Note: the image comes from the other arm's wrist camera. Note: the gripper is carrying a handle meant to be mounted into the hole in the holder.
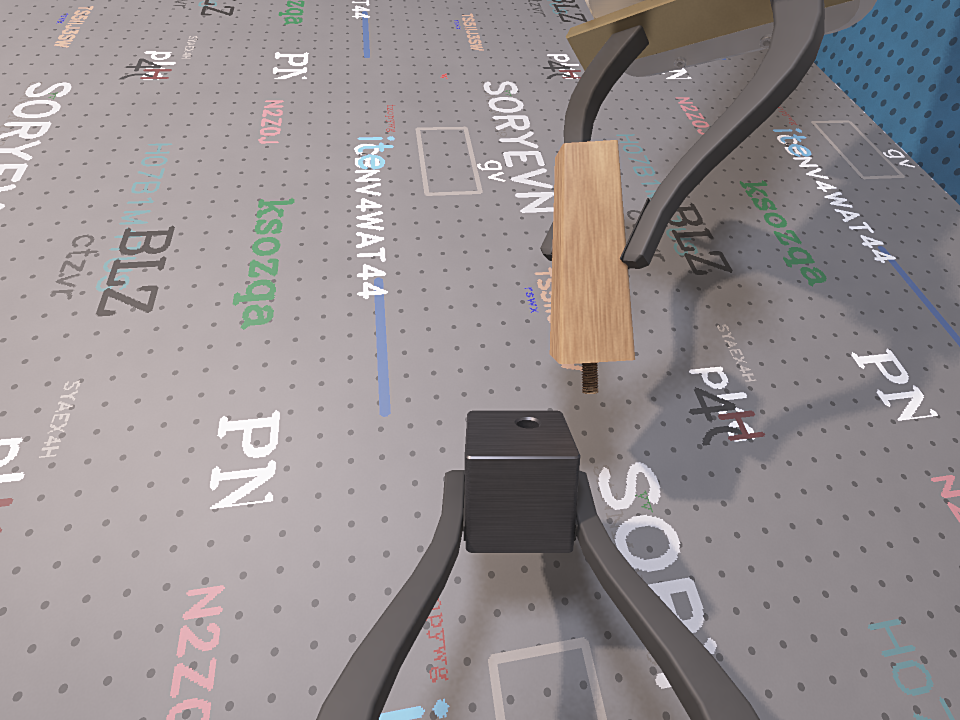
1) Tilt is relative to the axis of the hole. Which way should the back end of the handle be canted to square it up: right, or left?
It should be canted right.
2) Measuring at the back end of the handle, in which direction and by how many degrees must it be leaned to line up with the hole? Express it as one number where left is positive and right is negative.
-5°
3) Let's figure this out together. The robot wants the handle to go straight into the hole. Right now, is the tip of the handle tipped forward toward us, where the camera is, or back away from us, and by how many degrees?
Forward toward us, 8 degrees.
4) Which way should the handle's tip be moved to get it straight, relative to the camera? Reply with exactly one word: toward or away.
away
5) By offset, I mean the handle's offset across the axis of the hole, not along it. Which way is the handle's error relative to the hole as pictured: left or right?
Right
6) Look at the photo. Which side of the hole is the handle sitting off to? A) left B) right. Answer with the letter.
B
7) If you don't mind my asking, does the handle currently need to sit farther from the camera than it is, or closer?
closer
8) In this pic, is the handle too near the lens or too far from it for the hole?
Too far
